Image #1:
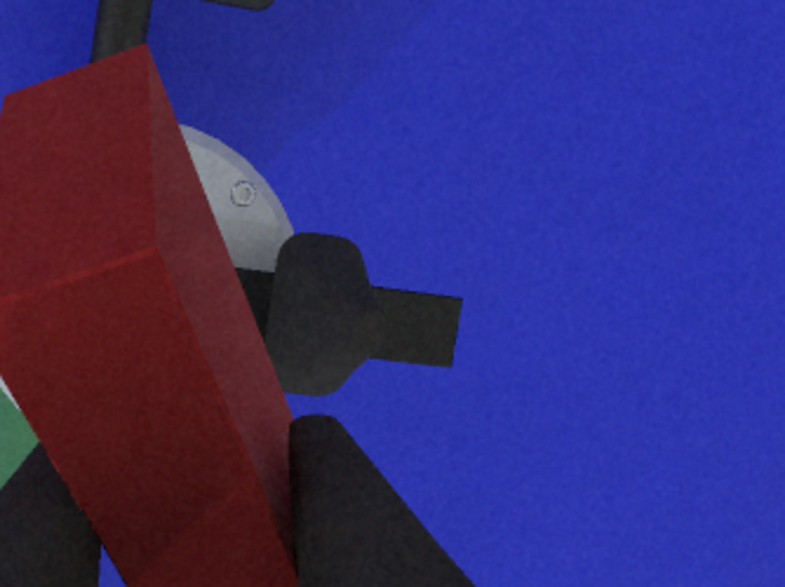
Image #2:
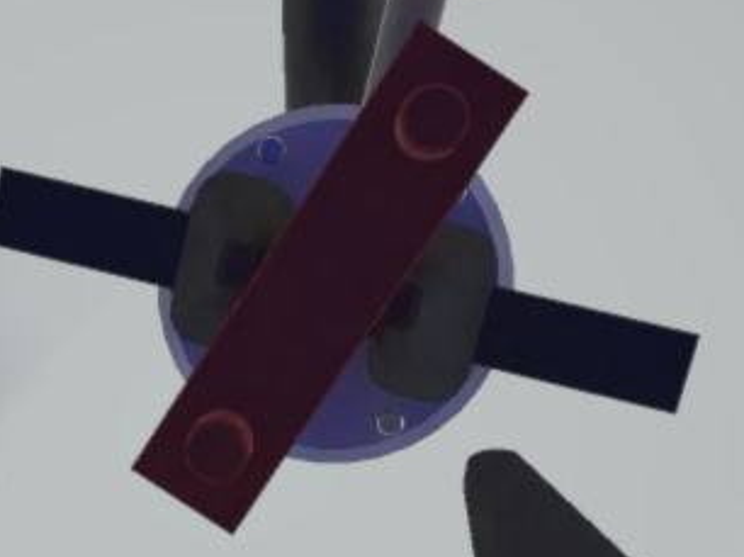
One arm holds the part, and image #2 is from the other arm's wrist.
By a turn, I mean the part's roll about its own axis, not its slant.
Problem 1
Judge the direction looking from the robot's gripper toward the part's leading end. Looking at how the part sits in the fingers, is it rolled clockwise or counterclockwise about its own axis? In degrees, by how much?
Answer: counterclockwise, 19°
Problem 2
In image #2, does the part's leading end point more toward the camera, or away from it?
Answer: toward
